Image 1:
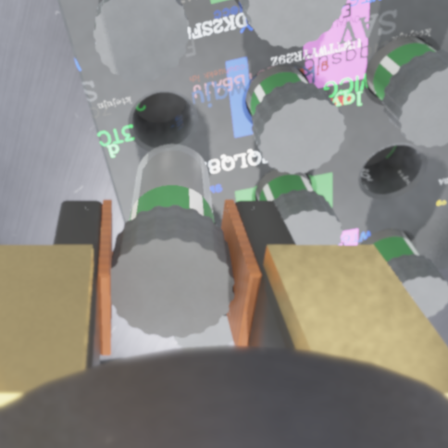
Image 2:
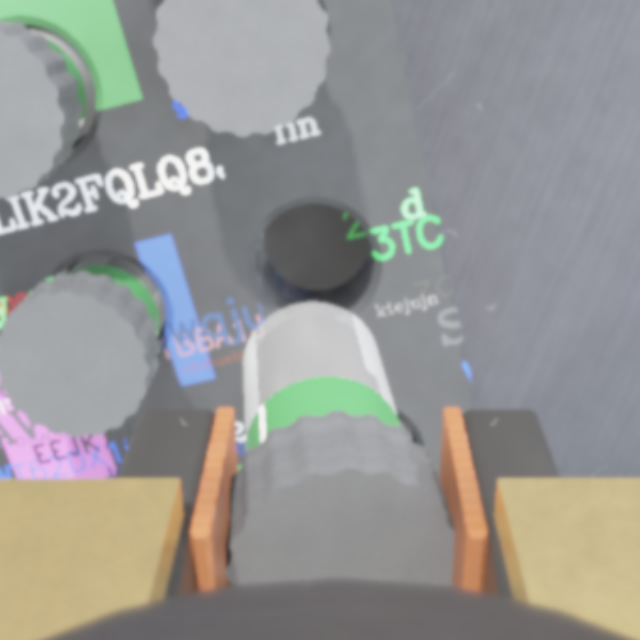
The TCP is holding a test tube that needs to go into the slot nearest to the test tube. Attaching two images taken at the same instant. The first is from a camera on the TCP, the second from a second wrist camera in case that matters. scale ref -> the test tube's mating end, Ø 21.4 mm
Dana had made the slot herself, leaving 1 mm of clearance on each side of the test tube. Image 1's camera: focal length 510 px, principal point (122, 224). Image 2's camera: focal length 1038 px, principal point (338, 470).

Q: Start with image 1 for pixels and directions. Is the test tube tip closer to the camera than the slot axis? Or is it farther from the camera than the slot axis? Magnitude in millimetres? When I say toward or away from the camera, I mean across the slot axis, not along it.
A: 4 mm closer
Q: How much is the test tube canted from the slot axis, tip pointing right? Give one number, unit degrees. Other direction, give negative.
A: 4
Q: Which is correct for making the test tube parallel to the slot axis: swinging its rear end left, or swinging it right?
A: Right
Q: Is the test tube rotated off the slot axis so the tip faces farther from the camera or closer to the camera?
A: Farther
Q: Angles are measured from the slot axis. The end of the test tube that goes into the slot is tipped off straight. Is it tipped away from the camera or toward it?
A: away
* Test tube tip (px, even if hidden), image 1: (172, 175)
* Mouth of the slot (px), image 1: (163, 123)
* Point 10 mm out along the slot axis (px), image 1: (164, 135)
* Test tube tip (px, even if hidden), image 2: (310, 363)
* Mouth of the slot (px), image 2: (314, 265)
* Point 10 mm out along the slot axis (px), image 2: (313, 278)
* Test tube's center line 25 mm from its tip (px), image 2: (323, 440)
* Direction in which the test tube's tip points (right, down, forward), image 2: [-0.09, -0.51, 0.85]
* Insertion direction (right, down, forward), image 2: [0.00, -0.43, 0.90]
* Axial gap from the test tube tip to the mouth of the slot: 45 mm
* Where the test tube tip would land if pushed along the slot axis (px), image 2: (316, 287)
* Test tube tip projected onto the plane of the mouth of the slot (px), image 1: (163, 112)
